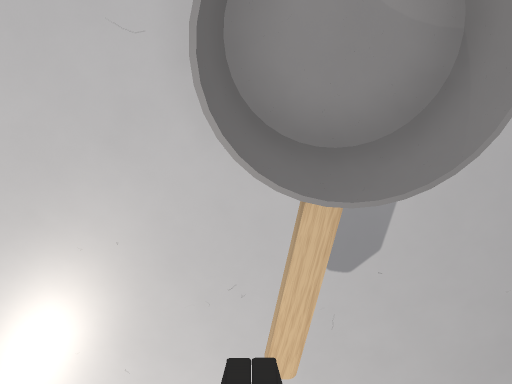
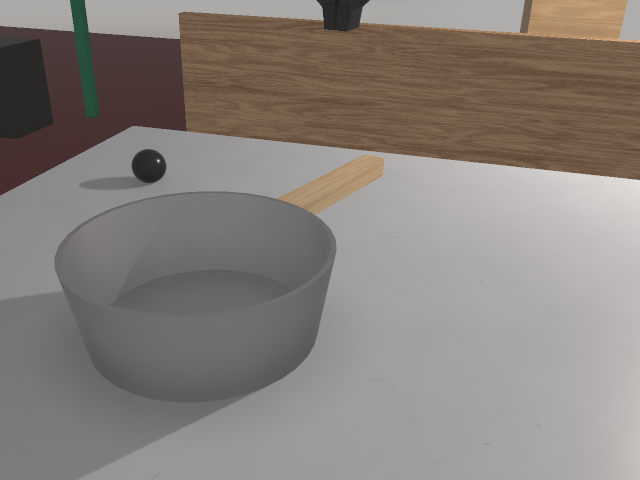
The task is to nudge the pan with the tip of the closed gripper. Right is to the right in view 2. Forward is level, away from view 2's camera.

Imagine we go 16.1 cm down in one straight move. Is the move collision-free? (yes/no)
no
